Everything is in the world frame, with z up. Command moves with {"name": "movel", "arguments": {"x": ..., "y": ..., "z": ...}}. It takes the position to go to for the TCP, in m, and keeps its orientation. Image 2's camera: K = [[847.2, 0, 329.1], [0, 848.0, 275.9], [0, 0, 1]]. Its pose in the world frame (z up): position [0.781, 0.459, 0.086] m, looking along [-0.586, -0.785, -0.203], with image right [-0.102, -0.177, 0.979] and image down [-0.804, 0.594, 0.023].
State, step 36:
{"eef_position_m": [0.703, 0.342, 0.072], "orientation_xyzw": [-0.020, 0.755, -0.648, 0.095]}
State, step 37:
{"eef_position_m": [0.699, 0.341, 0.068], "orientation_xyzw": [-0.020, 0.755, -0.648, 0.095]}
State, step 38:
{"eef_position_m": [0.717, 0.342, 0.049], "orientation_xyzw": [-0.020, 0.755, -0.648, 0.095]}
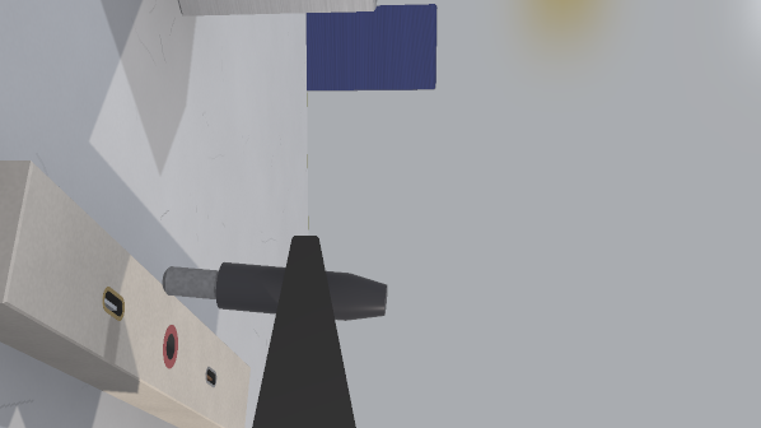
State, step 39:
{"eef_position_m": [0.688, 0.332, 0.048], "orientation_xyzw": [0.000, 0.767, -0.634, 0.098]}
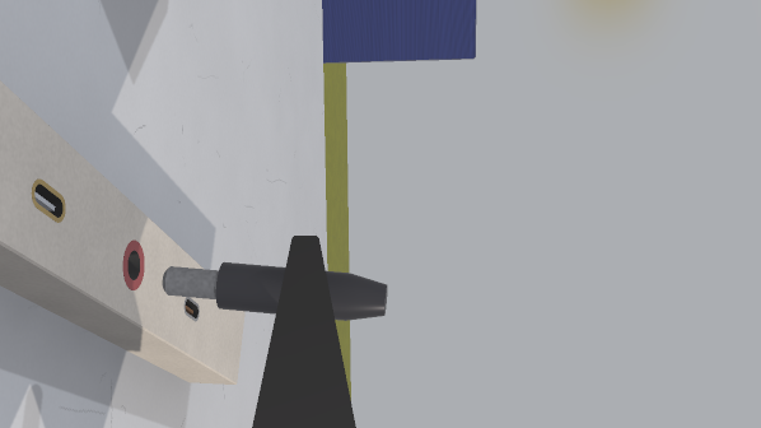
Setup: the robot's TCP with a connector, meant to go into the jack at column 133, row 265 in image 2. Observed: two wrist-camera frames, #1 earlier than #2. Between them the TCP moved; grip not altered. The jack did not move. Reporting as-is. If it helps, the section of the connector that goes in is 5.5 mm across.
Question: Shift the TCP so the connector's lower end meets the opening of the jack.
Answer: {"name": "movel", "arguments": {"x": 0.687, "y": 0.326, "z": 0.039}}
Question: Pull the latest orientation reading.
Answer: [0.000, 0.767, -0.634, 0.098]
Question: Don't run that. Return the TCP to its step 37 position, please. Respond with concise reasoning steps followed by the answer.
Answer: Now at [0.688, 0.332, 0.048]
Move by [0.011, 0.009, 0.020]
x: 0.688 + 0.011 = 0.699
y: 0.332 + 0.009 = 0.341
z: 0.048 + 0.020 = 0.068
=> {"name": "movel", "arguments": {"x": 0.699, "y": 0.341, "z": 0.068}}
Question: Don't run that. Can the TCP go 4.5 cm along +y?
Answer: {"name": "movel", "arguments": {"x": 0.688, "y": 0.377, "z": 0.048}}
